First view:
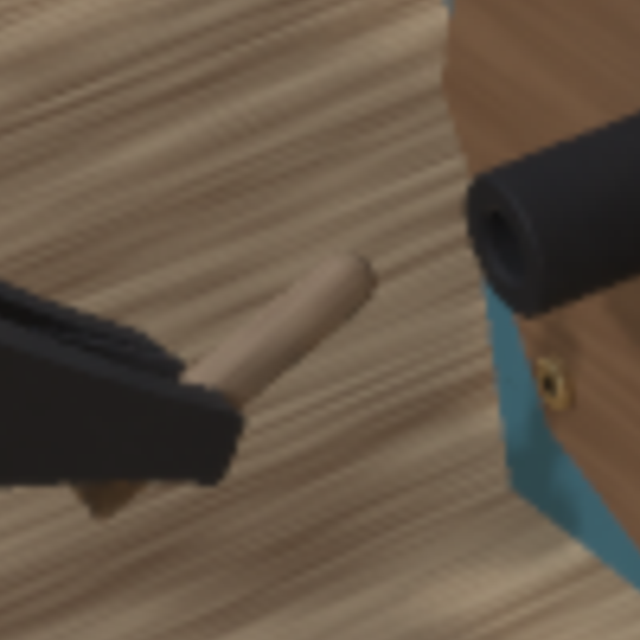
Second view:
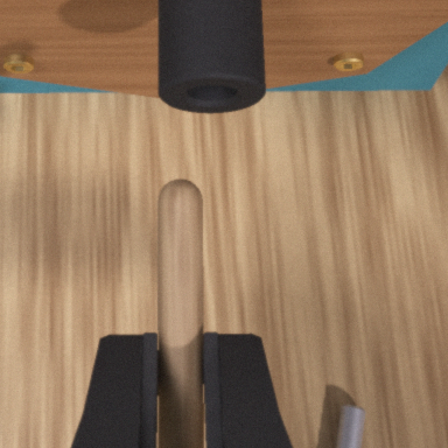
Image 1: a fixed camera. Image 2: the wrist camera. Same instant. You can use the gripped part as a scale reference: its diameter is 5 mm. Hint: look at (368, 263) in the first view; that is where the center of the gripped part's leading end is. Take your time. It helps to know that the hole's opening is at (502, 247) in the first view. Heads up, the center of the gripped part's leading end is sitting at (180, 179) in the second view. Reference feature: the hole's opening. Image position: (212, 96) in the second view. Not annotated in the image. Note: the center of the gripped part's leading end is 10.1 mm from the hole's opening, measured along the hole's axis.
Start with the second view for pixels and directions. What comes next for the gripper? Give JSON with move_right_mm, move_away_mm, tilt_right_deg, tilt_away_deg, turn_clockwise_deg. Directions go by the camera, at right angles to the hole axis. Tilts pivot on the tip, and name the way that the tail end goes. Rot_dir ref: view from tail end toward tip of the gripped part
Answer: {"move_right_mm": 3.8, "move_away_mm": 1.0, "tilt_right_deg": 1, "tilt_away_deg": -22, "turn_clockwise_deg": 0}
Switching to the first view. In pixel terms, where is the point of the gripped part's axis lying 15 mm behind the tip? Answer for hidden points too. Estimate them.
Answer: (224, 382)
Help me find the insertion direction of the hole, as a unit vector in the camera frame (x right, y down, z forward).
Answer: [0.82, -0.31, 0.48]
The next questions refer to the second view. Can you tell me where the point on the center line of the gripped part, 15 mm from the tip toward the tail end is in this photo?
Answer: (180, 316)
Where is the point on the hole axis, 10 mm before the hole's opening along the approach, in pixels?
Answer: (214, 180)
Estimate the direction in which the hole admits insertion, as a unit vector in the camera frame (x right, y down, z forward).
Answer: [-0.01, -0.91, 0.42]
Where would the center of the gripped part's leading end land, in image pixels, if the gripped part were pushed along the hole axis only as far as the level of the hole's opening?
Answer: (179, 93)
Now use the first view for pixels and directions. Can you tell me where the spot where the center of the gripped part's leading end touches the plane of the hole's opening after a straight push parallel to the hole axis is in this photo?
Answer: (477, 220)
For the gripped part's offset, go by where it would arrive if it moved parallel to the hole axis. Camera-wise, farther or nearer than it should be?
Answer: Farther
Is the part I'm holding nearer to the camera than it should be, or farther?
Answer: It's farther than it should be.
